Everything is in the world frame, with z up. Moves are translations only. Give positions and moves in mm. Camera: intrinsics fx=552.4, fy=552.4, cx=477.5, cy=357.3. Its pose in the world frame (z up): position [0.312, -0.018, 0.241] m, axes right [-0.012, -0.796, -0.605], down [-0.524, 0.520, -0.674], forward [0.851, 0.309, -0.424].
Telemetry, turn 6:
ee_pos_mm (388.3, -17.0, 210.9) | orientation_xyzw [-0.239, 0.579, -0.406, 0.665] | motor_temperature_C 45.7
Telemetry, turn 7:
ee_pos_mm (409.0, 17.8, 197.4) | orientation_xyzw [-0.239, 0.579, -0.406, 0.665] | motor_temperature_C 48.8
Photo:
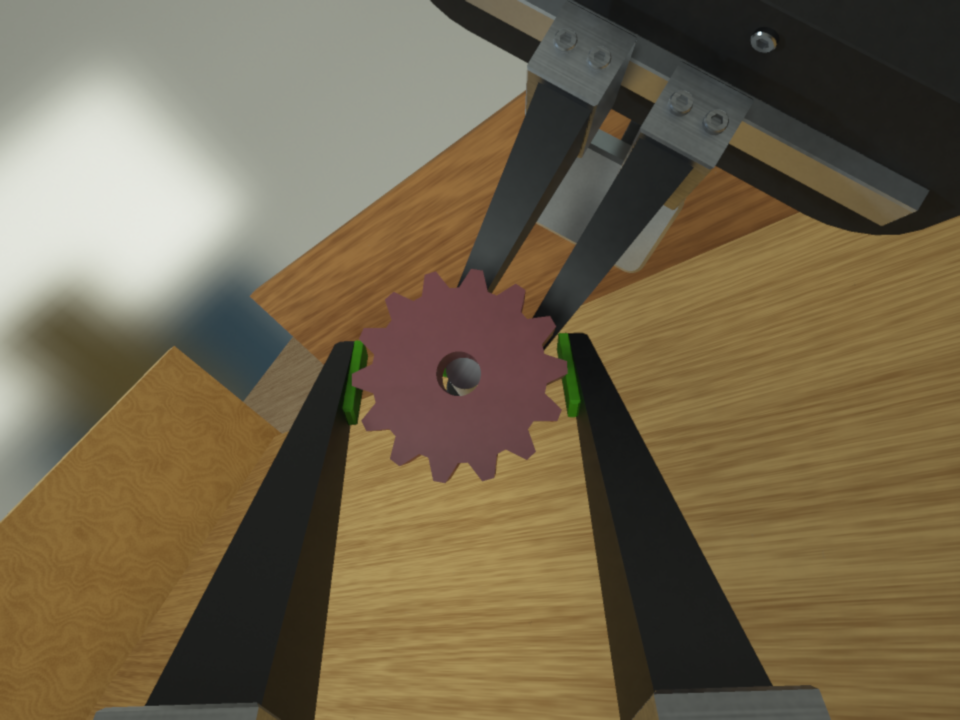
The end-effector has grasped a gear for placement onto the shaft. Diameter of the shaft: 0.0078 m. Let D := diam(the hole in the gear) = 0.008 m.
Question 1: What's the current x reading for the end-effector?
409.0
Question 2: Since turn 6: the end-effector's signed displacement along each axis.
(20.7, 34.8, -13.5)
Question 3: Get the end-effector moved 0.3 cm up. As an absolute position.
(409.0, 17.8, 200.4)
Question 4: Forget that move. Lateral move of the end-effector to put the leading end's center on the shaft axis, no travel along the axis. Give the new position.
(410.3, 16.6, 198.5)
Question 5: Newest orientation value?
[-0.239, 0.579, -0.406, 0.665]
